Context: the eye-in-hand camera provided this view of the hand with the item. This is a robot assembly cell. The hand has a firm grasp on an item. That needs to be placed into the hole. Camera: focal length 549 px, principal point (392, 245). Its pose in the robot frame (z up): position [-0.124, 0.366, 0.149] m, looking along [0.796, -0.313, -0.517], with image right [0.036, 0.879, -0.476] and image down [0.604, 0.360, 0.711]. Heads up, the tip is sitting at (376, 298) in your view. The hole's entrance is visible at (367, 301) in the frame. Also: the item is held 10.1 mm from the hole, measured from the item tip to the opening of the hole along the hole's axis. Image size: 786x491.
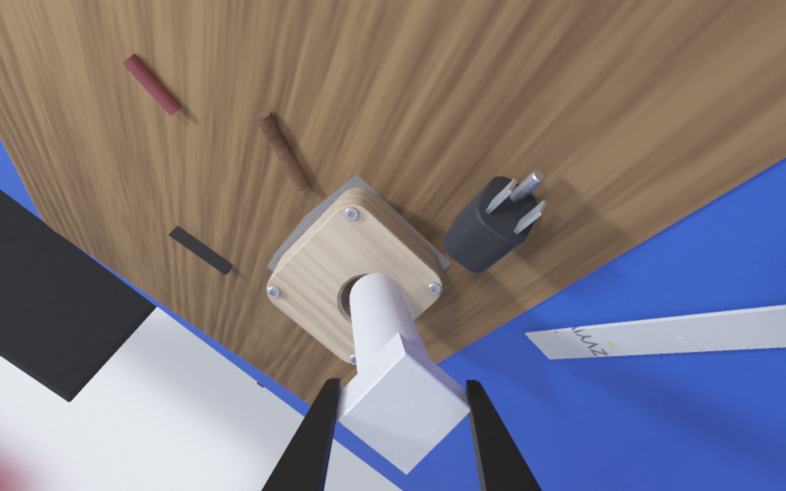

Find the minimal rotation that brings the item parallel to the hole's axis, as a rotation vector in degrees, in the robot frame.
[7, 9, 0]
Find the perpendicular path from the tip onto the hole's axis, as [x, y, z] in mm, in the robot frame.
[5.6, -2.5, 5.3]
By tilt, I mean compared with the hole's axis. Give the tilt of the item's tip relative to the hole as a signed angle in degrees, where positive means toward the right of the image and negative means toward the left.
-7°
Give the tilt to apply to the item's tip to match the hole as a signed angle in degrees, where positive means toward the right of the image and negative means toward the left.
+7°
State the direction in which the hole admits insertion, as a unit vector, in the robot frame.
[0.52, -0.40, -0.75]
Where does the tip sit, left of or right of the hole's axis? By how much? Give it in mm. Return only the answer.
right, 4 mm
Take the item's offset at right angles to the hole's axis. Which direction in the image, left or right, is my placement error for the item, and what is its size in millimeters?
Right, 4 mm
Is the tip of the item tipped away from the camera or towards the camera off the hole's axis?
away
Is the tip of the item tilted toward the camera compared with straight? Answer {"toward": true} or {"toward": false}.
{"toward": false}
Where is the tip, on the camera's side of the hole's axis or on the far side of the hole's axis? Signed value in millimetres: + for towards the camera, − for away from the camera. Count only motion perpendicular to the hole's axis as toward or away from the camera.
7
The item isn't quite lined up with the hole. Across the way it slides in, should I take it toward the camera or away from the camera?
away
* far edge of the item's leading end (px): (373, 323)
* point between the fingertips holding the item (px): (403, 385)
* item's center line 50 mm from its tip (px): (387, 345)
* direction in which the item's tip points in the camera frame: [-0.11, -0.23, 0.97]
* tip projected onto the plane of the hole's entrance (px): (377, 288)
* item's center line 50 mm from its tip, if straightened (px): (369, 363)
